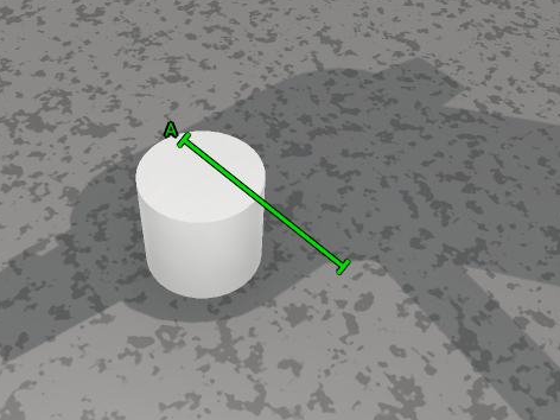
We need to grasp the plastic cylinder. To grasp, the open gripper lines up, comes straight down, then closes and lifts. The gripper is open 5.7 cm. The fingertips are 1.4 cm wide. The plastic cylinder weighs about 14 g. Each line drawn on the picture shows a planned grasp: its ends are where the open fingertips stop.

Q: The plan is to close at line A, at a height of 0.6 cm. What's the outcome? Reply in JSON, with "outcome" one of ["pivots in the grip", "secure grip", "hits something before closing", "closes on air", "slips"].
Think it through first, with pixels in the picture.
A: Open fingertips: (183, 139) and (343, 266)
Way in: clear.
The fingers overlap it by 2.1 cm from their tips.
They meet a corner or a slope.
That's too steep for friction to hold.
Answer: {"outcome": "slips"}
